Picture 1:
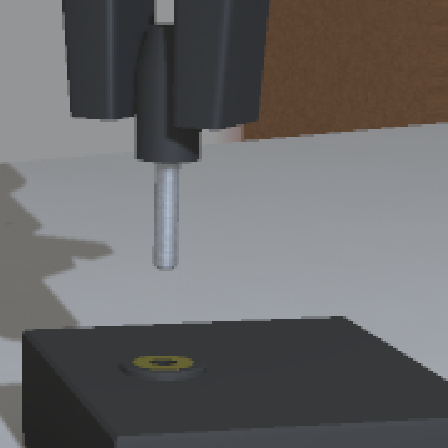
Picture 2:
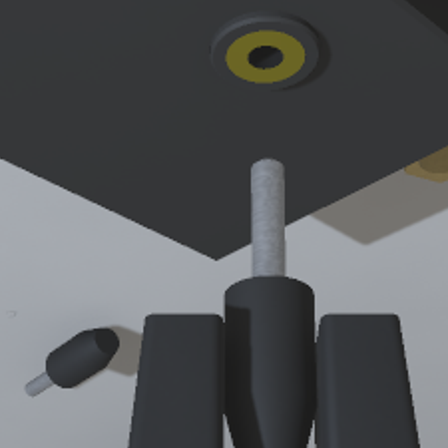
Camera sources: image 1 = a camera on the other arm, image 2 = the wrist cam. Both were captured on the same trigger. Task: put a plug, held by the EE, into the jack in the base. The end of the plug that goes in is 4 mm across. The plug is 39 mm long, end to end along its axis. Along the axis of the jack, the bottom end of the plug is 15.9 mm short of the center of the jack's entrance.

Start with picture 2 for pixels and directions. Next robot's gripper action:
It's lined up and straight, so slide it straight in.

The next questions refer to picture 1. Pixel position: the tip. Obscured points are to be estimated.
(165, 268)

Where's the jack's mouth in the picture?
(163, 362)

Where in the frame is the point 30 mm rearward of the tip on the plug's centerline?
(169, 83)

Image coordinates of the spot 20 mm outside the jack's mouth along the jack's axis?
(165, 243)

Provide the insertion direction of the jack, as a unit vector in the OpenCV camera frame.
[-0.01, 0.95, 0.30]

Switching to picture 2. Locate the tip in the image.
(267, 164)

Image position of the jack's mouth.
(265, 57)

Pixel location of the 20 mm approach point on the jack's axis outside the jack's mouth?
(268, 193)

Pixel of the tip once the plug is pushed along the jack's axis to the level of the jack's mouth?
(265, 58)

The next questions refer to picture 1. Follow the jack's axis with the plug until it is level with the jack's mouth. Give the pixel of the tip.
(163, 362)

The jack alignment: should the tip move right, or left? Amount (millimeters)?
left, 0.1 mm
